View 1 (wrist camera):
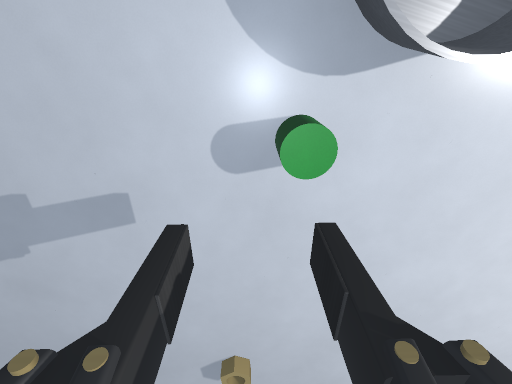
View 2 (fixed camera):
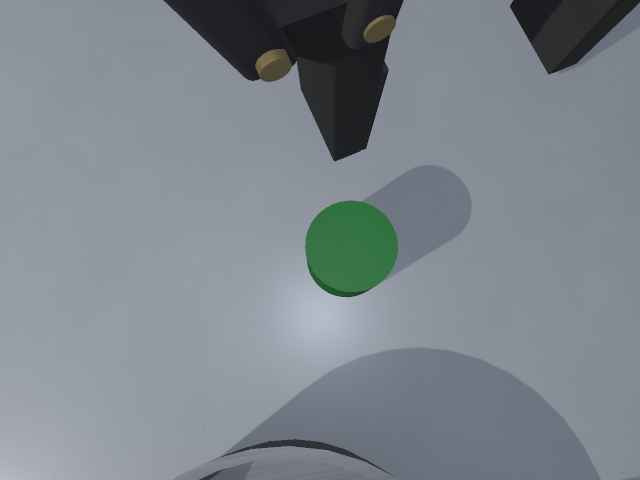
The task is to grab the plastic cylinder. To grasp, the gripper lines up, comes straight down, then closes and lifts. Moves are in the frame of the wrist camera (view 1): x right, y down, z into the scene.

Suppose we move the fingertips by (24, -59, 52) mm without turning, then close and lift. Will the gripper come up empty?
No

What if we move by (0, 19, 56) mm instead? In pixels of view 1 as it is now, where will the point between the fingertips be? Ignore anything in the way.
(253, 254)

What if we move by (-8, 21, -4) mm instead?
(233, 296)

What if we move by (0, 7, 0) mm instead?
(251, 260)
